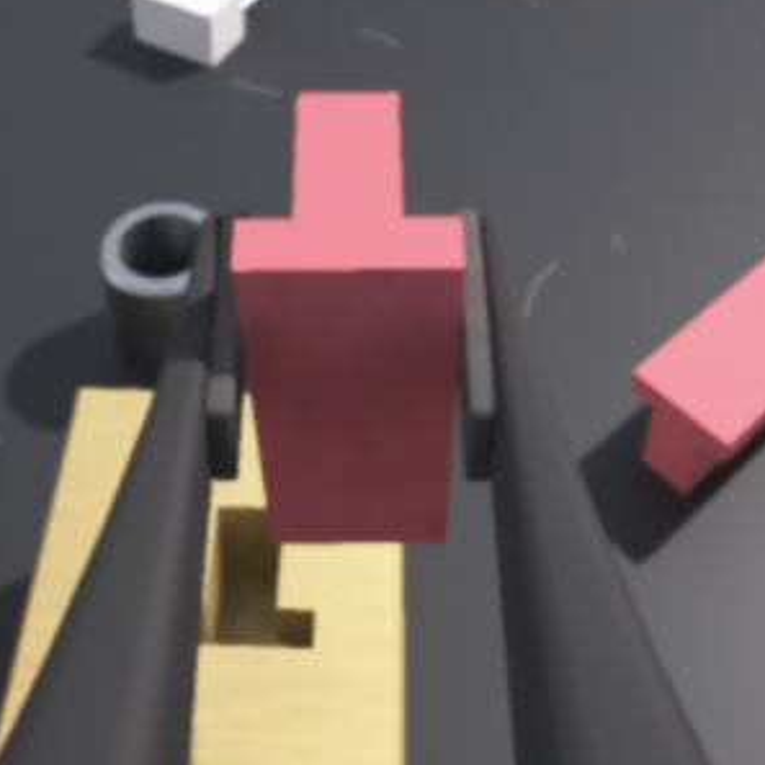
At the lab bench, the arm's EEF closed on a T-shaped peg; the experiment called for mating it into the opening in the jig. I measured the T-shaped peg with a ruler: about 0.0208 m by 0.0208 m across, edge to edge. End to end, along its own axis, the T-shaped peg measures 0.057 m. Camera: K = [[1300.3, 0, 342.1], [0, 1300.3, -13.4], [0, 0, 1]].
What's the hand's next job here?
Tilt the T-shaped peg's top 2° right and 8° to the far side, pivoting on its bottom. Shift the T-shaped peg 15.5 mm left and 5.3 mm to the far side. Then slide it straight in.
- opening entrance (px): (244, 573)
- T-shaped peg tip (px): (358, 460)
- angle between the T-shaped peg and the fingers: 85°
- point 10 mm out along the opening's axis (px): (241, 533)
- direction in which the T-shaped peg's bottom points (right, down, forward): [0.03, 0.73, 0.69]
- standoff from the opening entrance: 33.0 mm
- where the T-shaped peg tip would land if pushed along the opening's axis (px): (355, 603)
